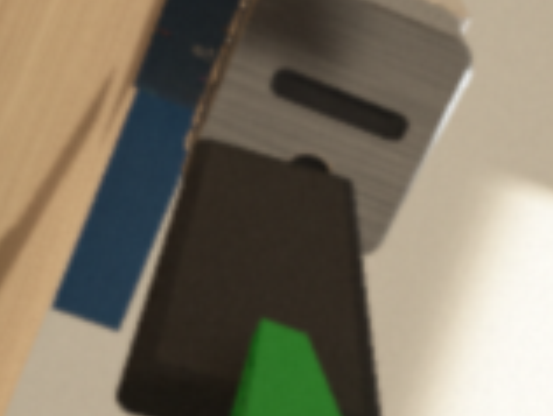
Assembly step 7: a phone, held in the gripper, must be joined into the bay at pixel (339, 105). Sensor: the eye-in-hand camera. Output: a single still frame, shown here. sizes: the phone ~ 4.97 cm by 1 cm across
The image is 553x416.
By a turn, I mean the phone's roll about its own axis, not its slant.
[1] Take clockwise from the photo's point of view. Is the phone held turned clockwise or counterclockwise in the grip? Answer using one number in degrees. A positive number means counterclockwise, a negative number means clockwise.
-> 6
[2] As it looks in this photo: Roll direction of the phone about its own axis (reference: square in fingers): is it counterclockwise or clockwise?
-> counterclockwise
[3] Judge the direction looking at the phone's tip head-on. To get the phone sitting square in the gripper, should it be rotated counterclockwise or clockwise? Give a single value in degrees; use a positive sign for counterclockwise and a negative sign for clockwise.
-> 6
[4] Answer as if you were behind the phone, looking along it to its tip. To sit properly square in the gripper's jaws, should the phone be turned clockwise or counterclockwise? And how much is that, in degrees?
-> clockwise, 6°
